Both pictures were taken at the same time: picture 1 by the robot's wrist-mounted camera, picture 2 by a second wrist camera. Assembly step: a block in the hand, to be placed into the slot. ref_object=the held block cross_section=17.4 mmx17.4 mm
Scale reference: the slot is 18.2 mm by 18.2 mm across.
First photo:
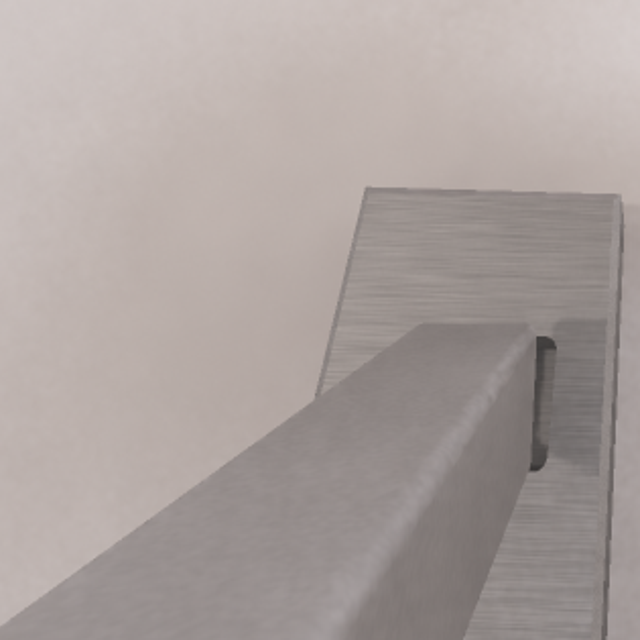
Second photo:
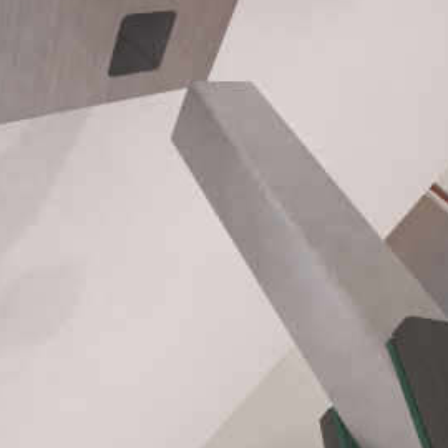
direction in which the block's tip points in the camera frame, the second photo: [-0.37, -0.67, 0.65]
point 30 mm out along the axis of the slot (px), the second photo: (217, 111)
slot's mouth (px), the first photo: (497, 399)
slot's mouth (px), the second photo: (142, 44)
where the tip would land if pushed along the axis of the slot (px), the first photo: (501, 404)
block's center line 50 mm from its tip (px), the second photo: (329, 277)
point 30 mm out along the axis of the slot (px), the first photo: (462, 392)
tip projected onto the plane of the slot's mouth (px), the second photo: (139, 46)
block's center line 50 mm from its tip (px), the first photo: (315, 602)
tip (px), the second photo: (211, 111)
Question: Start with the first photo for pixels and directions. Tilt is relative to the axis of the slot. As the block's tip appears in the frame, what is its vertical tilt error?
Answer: Tip tilted up
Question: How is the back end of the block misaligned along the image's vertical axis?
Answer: Tilted down
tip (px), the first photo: (469, 397)
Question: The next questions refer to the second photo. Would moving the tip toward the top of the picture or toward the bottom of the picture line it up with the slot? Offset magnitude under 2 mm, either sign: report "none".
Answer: none
